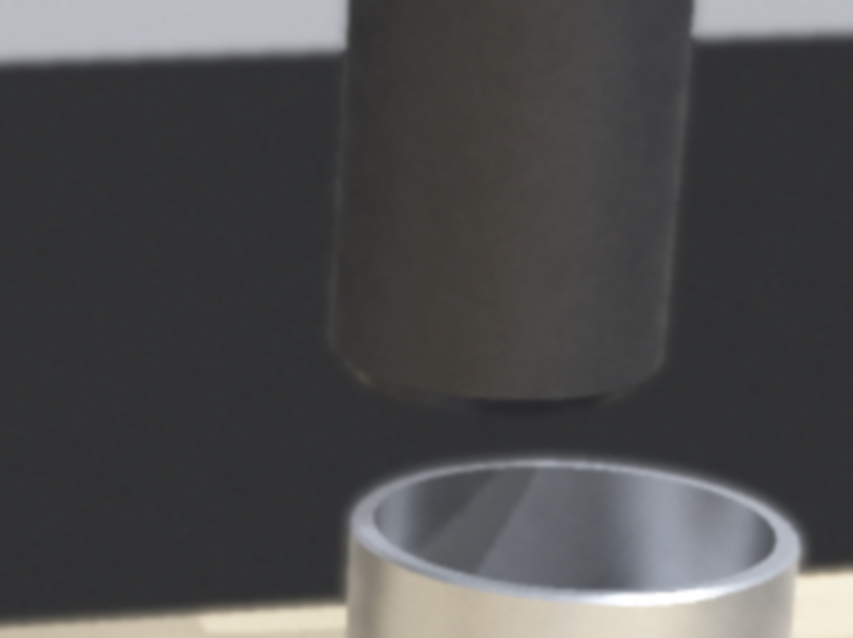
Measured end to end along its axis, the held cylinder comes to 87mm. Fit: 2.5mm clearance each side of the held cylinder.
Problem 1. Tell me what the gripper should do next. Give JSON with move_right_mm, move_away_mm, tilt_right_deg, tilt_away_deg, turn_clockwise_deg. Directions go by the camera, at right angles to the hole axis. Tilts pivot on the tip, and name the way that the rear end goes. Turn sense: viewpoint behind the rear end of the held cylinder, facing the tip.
{"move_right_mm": 7.2, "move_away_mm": -6.3, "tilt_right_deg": -1, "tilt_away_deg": 2, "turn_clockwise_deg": 0}
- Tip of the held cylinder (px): (492, 370)
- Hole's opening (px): (573, 525)
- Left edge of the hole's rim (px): (373, 514)
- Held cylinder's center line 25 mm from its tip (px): (515, 65)
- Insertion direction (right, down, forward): [-0.01, 0.94, 0.35]
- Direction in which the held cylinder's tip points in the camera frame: [-0.02, 0.92, 0.39]
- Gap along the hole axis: 10.7 mm
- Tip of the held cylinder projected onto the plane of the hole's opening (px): (485, 496)
